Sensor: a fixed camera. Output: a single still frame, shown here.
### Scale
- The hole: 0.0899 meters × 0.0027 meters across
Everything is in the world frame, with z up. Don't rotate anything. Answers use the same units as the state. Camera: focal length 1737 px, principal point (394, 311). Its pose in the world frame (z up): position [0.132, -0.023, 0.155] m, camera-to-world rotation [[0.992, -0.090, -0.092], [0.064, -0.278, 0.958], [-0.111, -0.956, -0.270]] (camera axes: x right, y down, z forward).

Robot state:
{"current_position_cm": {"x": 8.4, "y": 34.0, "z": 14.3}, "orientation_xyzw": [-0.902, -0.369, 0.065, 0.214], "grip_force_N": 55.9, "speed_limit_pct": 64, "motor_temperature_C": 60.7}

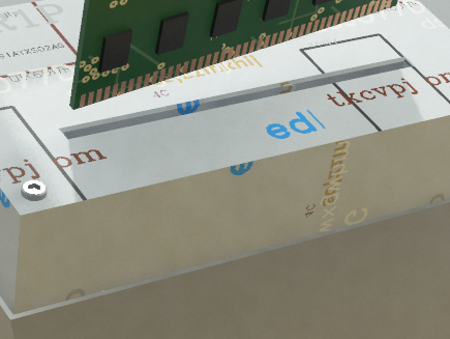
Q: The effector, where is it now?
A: {"x": 8.4, "y": 34.0, "z": 14.3}
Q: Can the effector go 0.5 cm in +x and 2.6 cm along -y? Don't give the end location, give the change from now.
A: {"x": 0.5, "y": -2.6, "z": 0.0}
